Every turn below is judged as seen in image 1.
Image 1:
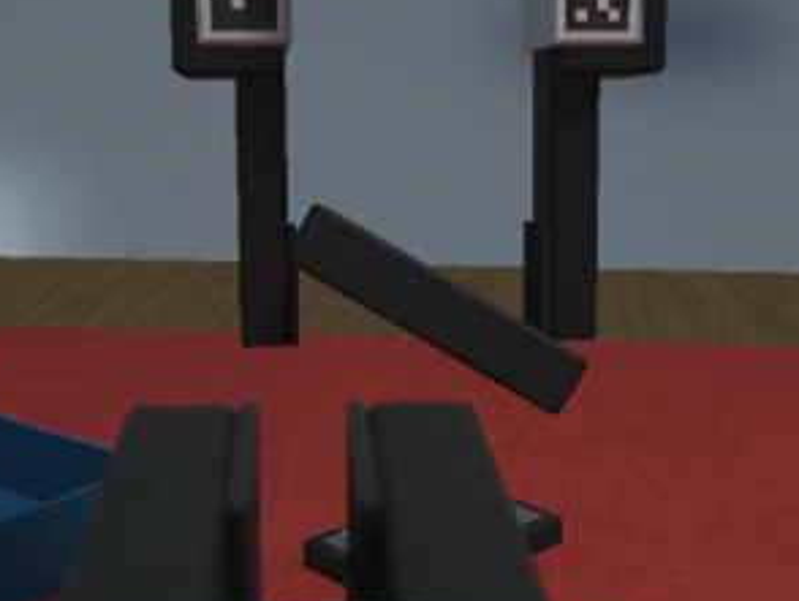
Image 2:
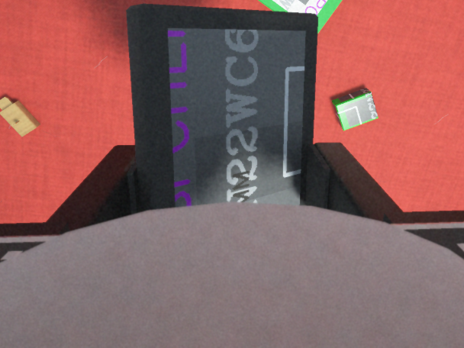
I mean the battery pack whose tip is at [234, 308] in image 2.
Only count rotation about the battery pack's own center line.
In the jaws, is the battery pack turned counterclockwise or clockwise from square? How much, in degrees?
31° clockwise
